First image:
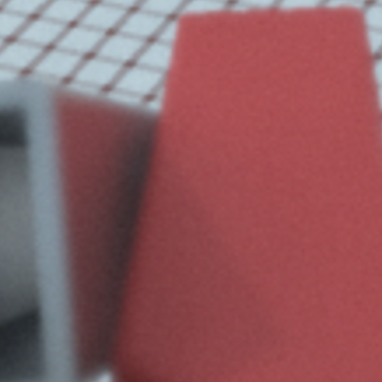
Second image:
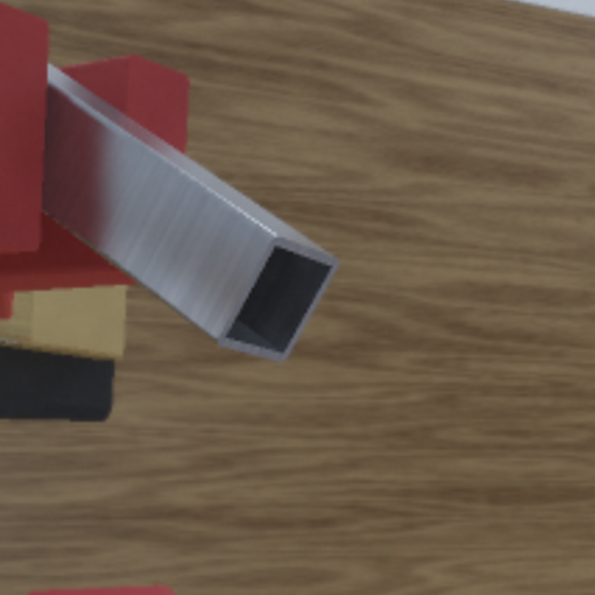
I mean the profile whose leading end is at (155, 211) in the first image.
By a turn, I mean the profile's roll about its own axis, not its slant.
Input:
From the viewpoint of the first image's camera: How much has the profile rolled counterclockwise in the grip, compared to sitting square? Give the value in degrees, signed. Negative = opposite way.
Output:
3.5

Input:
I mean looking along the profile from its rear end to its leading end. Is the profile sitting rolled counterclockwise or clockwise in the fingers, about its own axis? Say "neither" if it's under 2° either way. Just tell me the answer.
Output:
Counterclockwise
